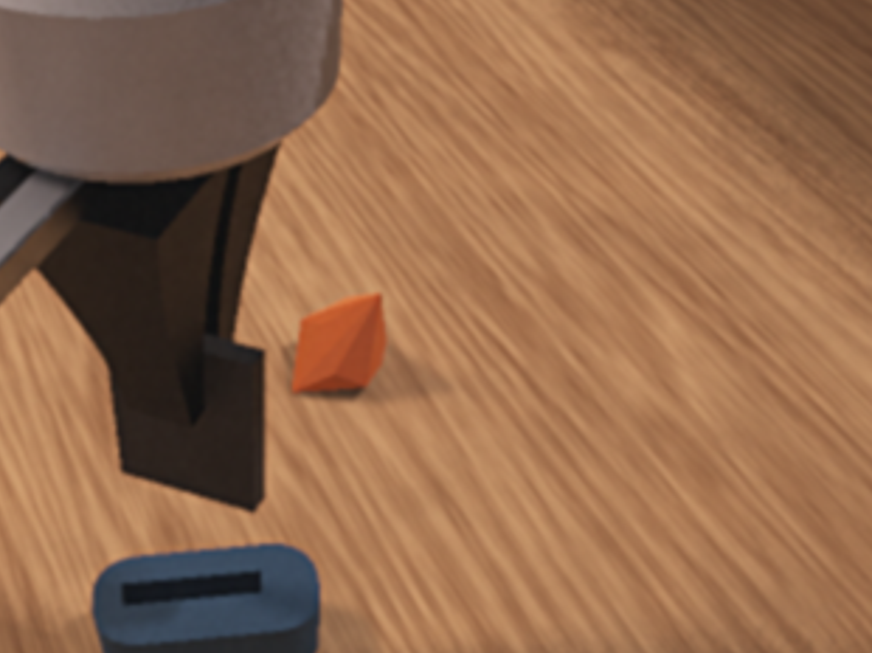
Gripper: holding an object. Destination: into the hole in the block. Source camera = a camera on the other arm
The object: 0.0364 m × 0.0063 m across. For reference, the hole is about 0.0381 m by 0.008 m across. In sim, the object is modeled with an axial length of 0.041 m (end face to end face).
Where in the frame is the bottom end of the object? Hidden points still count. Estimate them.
(192, 486)

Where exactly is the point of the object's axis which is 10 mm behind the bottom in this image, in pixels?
(190, 453)

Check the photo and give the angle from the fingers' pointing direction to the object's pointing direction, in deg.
6°

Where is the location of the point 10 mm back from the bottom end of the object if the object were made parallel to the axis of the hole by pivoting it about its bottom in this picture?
(188, 455)

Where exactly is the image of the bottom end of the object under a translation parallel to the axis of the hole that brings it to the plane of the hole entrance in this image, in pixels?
(202, 577)

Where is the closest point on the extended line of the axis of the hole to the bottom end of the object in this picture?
(180, 497)

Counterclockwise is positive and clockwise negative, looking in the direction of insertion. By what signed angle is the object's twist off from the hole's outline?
-30°

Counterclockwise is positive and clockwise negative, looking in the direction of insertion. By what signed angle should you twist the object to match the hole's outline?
+30°

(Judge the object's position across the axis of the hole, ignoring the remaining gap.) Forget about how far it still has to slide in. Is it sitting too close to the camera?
No

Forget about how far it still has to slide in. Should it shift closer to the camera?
Yes

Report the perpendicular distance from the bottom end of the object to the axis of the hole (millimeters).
5 mm
